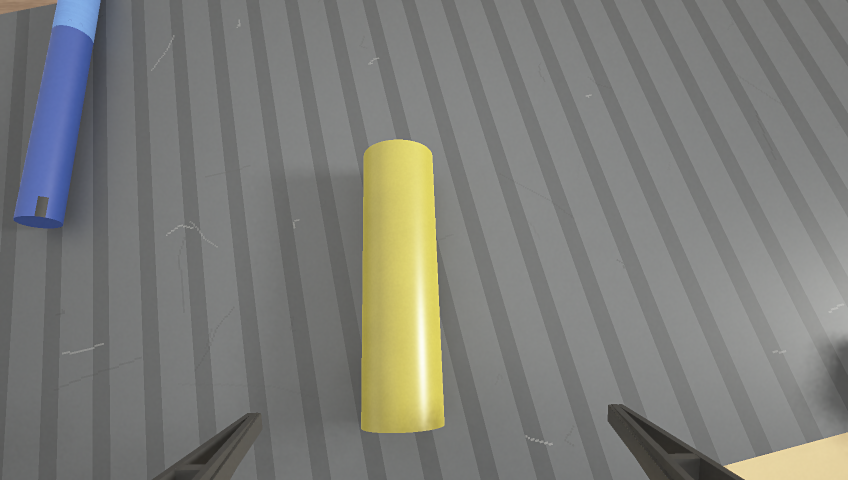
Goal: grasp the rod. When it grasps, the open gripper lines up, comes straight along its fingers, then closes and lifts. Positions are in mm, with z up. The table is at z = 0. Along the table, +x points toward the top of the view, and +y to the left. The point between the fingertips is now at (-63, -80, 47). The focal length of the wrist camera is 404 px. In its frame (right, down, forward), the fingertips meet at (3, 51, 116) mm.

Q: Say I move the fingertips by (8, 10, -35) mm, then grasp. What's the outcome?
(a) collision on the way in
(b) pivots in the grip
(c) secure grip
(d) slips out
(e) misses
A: c

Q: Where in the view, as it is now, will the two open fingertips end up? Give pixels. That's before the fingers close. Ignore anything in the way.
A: (275, 385) and (538, 379)

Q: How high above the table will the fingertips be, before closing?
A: 11 mm
